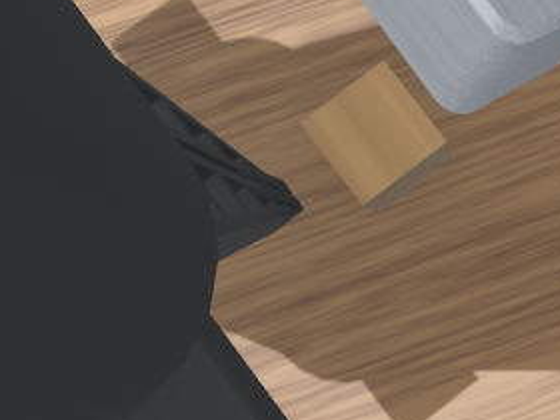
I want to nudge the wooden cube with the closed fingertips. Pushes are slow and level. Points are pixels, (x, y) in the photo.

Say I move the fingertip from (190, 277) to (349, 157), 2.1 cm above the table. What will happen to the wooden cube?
It slides along with almost no turn.
